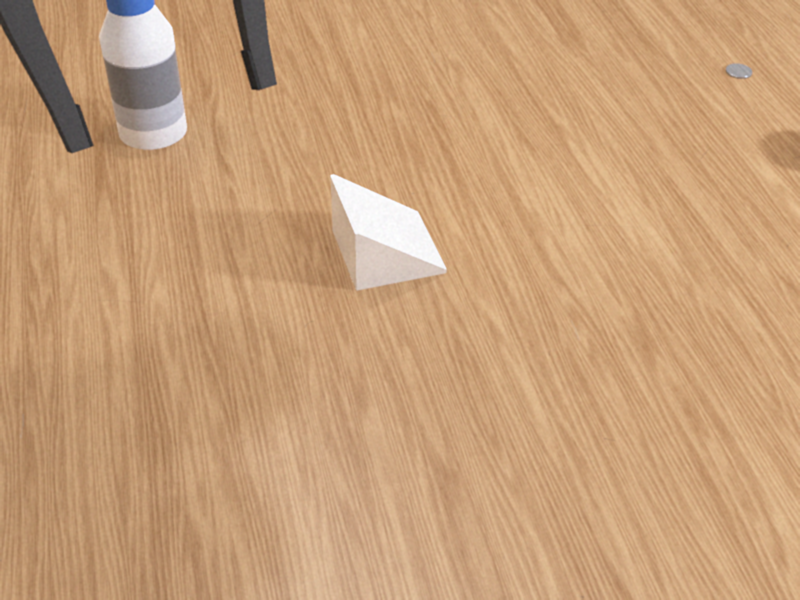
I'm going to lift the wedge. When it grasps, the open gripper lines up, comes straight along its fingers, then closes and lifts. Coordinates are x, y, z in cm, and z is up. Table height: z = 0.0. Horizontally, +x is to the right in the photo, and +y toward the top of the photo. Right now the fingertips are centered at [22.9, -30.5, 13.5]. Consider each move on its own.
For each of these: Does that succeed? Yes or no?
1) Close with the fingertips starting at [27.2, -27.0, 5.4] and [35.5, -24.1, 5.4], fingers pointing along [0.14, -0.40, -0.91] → No
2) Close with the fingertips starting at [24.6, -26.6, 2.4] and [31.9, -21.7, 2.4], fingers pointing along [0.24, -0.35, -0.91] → No
